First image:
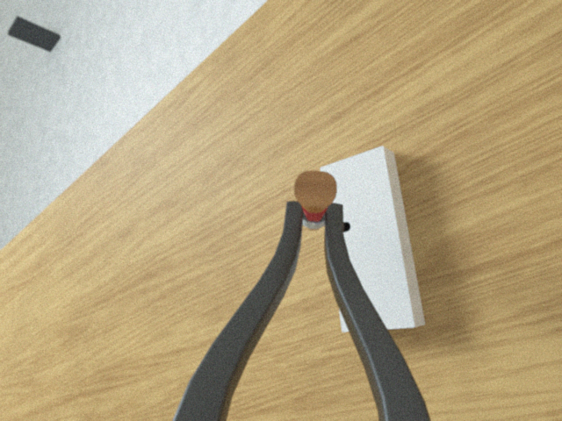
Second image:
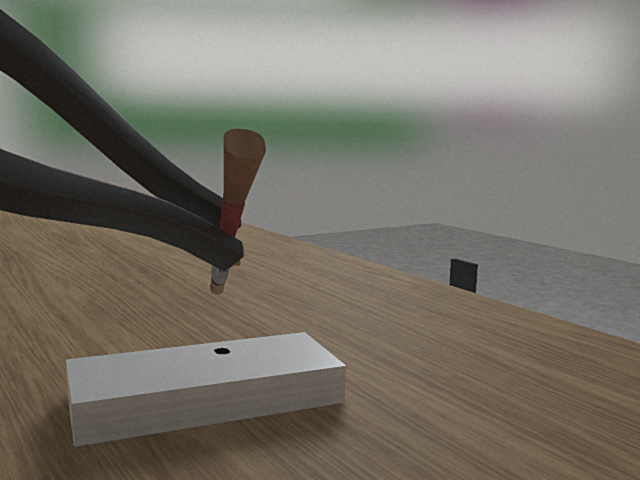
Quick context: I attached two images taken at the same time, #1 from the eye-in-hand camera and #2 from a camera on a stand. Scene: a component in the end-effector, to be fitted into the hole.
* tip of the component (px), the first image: (313, 226)
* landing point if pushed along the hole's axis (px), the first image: (337, 230)
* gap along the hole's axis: 21.5 mm
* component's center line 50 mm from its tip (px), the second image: (238, 175)

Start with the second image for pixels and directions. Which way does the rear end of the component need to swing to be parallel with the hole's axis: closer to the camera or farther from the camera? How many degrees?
farther, 34°

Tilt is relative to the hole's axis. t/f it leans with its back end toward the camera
true
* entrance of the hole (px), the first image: (344, 227)

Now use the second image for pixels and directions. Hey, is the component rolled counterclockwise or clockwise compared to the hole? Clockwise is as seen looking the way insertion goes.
clockwise

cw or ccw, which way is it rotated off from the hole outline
cw
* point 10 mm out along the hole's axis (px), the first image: (334, 225)
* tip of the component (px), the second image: (216, 287)

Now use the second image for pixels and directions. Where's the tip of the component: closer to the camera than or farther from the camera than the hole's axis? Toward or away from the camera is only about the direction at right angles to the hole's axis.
farther

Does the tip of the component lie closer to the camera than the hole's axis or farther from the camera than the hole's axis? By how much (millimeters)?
farther, 4.0 mm

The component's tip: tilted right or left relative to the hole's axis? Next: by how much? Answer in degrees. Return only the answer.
left, 8°

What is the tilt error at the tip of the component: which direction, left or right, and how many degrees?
Left, 8°
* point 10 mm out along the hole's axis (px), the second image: (222, 323)

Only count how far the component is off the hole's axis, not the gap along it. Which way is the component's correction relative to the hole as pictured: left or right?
Right

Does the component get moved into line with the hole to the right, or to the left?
right
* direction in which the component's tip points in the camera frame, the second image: [-0.23, 0.71, 0.67]
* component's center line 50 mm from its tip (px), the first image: (315, 198)
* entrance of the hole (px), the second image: (222, 351)

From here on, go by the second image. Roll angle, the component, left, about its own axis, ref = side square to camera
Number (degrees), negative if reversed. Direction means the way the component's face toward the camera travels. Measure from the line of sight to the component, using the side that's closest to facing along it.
-10
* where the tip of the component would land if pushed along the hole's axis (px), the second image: (217, 347)

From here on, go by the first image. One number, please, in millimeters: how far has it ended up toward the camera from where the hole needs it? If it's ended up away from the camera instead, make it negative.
-3.8 mm

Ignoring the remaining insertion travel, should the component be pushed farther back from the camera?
No.
